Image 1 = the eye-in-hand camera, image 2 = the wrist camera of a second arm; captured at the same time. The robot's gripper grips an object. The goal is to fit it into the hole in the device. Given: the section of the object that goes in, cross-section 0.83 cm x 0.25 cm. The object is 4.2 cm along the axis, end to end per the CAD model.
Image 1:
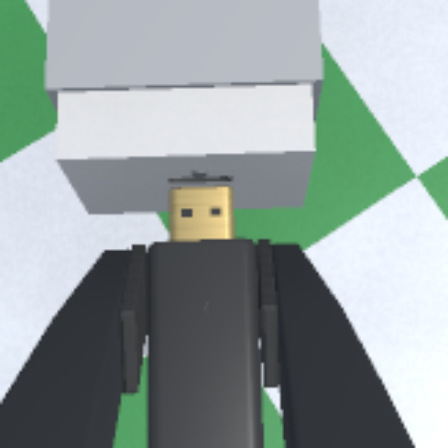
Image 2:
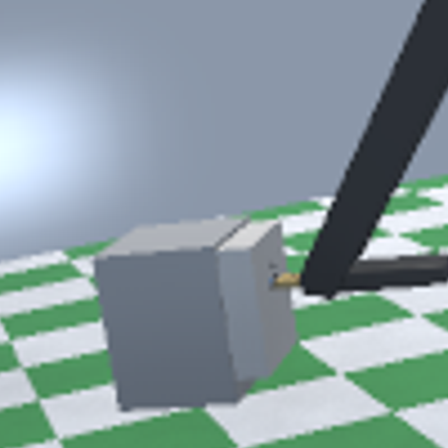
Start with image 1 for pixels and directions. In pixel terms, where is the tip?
(200, 188)
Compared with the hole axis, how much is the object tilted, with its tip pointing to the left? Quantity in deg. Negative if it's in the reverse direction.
0
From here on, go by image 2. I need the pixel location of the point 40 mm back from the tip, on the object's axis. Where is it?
(440, 269)
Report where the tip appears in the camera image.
(278, 281)
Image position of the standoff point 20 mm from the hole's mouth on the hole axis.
(354, 275)
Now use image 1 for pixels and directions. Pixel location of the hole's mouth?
(200, 179)
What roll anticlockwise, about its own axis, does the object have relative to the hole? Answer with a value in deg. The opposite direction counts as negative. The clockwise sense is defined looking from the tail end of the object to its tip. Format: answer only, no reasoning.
0
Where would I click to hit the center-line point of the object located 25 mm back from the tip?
(204, 394)
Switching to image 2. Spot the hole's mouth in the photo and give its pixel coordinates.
(274, 282)
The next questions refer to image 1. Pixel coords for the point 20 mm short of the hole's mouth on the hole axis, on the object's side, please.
(203, 341)
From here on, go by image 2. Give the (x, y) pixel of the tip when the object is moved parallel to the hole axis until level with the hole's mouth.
(274, 282)
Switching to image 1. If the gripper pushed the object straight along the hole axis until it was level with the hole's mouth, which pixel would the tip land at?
(200, 179)
